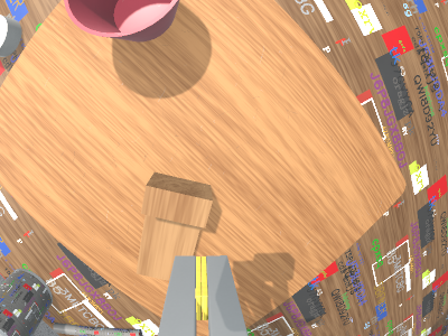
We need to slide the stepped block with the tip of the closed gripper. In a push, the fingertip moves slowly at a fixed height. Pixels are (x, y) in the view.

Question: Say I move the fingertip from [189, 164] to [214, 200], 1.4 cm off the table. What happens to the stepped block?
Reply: It slides, and turns clockwise by about 20° (seen from above).
